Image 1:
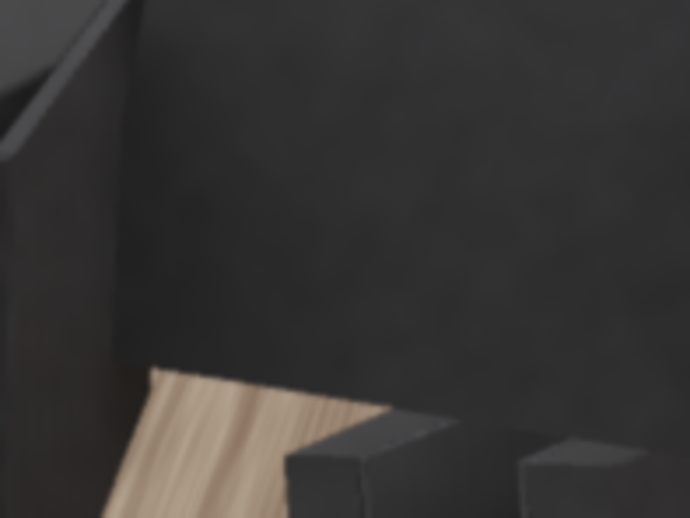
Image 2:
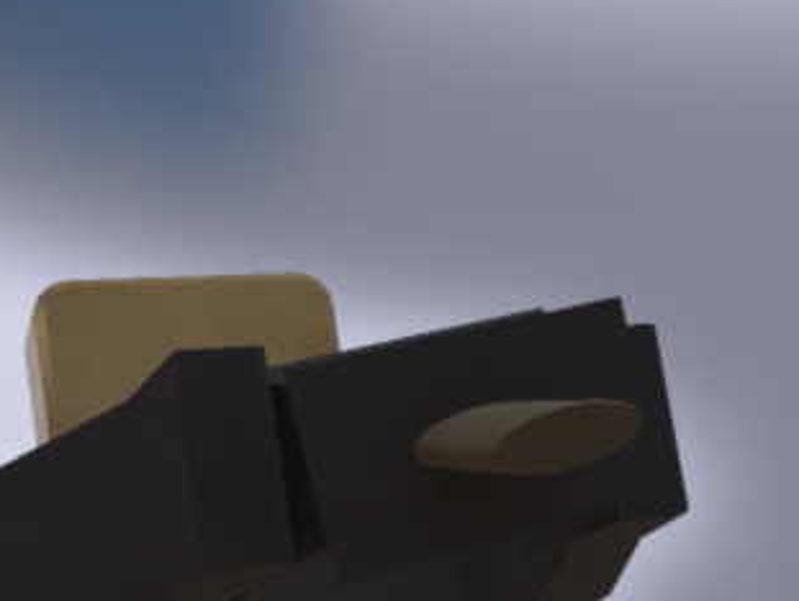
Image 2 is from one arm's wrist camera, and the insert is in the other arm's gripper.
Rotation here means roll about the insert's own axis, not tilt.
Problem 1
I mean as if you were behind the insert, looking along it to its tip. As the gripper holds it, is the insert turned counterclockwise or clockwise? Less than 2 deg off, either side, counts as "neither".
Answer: clockwise
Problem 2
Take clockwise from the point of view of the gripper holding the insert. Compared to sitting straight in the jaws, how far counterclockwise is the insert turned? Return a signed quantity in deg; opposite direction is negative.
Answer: -9.0
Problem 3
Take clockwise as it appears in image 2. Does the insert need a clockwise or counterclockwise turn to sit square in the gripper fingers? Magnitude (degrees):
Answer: 9.0 deg clockwise
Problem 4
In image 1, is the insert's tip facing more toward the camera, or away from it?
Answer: away
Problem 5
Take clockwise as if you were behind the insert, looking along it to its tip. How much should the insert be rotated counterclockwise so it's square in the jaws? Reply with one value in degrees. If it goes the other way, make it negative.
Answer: 9.0
